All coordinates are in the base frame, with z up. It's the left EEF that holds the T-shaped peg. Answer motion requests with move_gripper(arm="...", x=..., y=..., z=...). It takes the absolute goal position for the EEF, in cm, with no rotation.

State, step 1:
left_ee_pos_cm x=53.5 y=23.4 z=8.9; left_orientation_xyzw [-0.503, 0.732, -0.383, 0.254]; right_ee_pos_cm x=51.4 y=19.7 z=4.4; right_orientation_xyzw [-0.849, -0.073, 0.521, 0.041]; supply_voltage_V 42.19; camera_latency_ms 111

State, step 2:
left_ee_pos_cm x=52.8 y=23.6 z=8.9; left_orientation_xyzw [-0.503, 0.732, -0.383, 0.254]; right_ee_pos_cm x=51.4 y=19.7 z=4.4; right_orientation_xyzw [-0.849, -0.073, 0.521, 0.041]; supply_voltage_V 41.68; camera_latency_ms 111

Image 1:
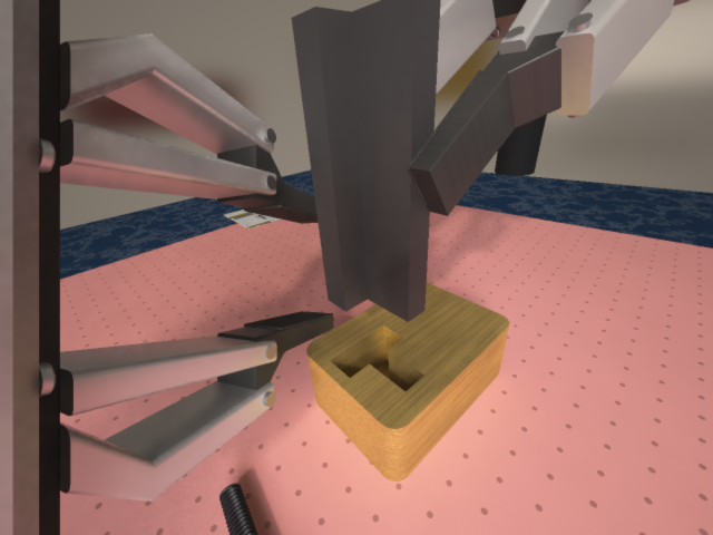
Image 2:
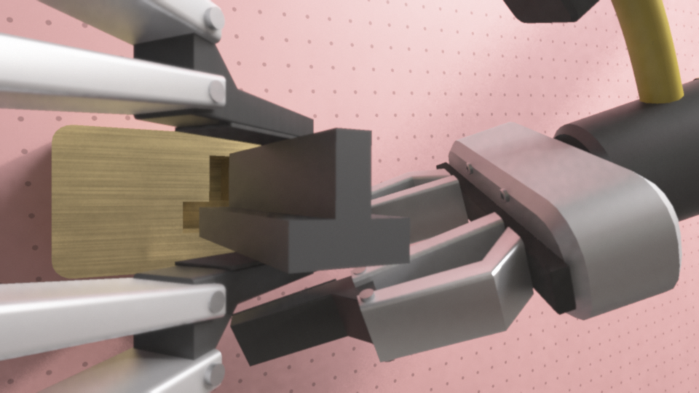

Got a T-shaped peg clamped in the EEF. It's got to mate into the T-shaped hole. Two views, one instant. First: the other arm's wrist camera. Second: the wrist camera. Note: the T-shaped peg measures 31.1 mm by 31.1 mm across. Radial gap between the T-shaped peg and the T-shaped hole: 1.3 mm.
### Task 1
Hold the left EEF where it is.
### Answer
move_gripper(arm="left", x=52.8, y=23.6, z=8.9)
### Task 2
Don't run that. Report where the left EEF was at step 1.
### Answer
x=53.5 y=23.4 z=8.9
